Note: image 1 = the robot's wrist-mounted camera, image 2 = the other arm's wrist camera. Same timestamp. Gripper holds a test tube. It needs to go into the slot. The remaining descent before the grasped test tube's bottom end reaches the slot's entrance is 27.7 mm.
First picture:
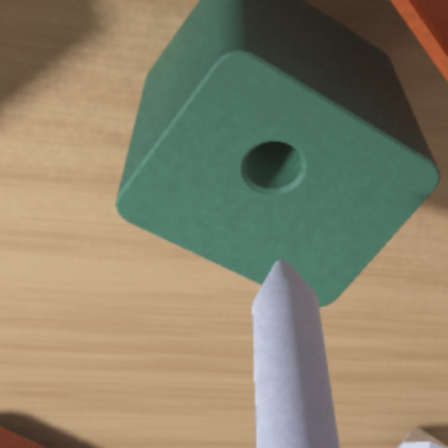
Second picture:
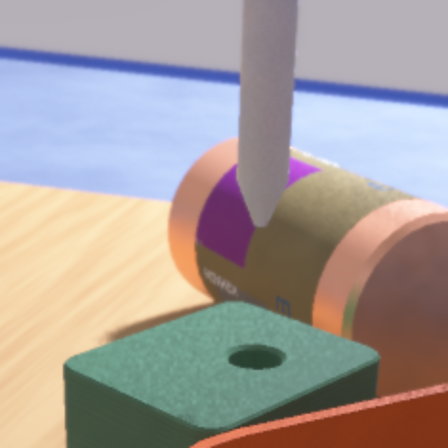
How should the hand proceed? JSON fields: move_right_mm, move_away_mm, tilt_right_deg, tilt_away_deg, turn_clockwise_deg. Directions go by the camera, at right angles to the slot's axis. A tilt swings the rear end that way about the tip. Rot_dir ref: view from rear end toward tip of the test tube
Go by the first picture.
{"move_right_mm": 0.0, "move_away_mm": 0.0, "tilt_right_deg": 0, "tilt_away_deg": 0, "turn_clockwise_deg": 0}
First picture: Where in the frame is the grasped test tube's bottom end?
x=281, y=265
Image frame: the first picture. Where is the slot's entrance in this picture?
x=273, y=167
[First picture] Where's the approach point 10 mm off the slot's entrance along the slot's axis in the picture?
x=276, y=198
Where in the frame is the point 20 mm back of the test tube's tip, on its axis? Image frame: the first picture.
x=290, y=366
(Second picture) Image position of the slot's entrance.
x=255, y=356
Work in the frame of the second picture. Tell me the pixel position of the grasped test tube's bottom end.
x=260, y=224
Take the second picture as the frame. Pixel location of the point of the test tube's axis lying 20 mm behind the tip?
x=265, y=120
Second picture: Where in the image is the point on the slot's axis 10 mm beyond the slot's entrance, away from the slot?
x=257, y=310
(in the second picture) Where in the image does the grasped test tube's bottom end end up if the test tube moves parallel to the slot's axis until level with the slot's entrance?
x=255, y=356
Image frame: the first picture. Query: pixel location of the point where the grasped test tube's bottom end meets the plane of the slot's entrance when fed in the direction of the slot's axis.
x=273, y=167
